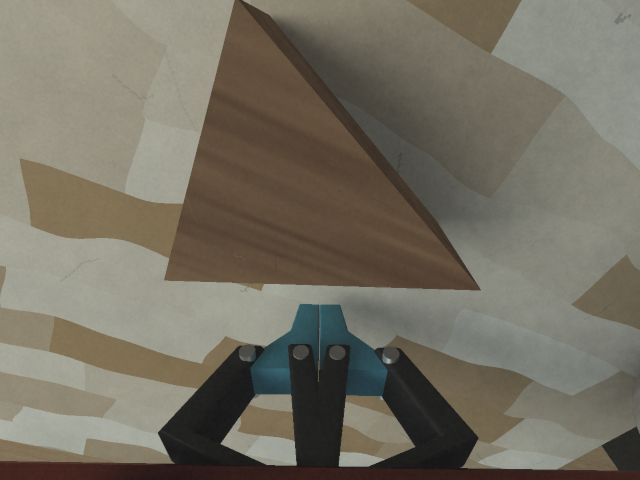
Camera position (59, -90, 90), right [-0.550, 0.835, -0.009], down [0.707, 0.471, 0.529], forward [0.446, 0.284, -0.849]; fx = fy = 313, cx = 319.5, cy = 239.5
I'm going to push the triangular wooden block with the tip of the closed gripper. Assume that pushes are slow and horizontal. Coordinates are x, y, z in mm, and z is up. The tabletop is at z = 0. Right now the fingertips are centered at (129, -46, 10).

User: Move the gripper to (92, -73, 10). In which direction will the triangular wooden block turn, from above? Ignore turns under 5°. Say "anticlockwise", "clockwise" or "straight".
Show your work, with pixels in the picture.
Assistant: The push goes from (319, 317) to (309, 200).
In the picture, it goes mostly up.
The center of mass is at (306, 186). Projected to the push's height, it's at (307, 176).
The push's line passes through the center of mass.
Pushing up, through the center of mass, slides it with almost no turn.
Answer: straight

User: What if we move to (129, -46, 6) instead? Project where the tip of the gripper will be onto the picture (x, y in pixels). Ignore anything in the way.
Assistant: (319, 309)

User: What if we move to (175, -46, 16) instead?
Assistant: (257, 395)

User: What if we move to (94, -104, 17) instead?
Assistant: (193, 153)
